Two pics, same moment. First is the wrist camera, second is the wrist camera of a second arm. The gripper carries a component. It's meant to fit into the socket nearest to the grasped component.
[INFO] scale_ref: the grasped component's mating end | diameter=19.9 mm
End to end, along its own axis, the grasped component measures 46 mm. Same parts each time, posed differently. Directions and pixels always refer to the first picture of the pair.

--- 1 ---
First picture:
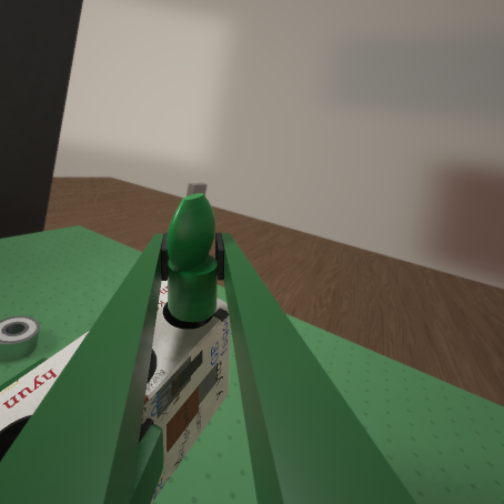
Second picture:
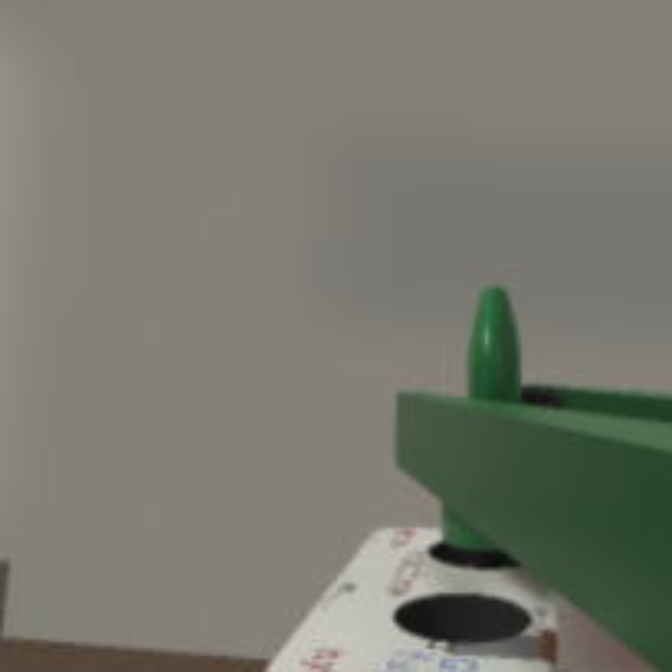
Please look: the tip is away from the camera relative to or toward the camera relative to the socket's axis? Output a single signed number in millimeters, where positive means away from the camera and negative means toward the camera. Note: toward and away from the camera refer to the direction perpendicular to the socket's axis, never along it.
-1.4

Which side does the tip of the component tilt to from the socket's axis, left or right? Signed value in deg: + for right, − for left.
-0.8

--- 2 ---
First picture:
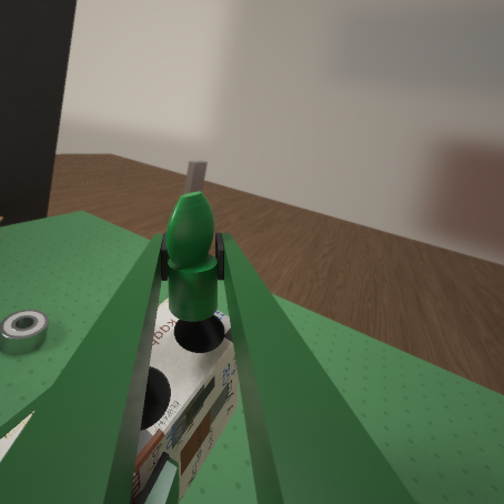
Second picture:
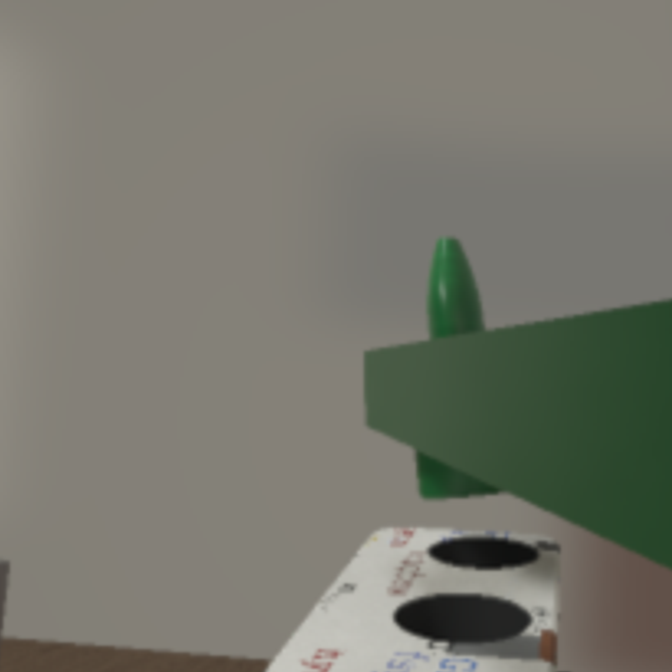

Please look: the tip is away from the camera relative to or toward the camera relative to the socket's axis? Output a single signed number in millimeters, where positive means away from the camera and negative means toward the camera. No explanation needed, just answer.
-0.1

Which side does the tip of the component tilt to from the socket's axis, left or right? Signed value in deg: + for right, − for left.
0.8

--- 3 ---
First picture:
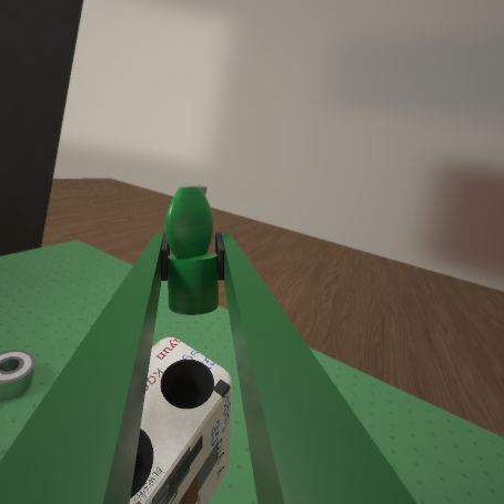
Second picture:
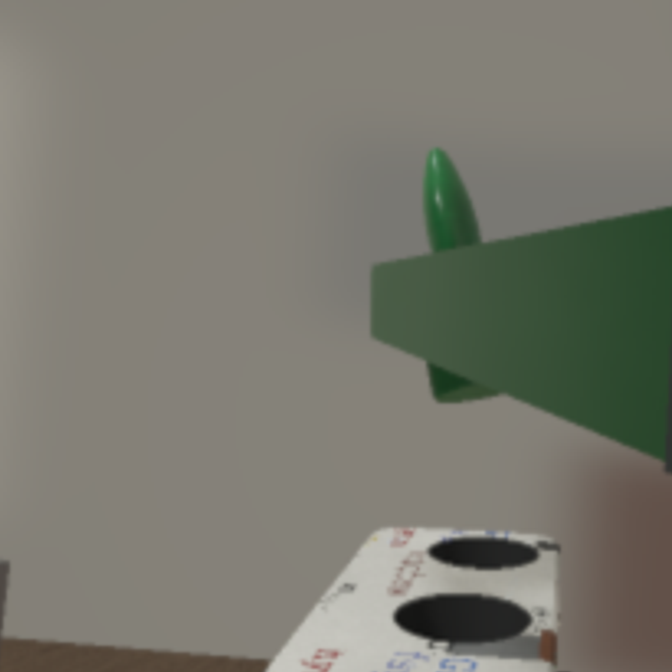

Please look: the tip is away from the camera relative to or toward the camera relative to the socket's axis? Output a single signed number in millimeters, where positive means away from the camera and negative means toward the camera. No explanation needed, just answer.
4.6

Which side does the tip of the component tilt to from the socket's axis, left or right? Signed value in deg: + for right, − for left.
1.6
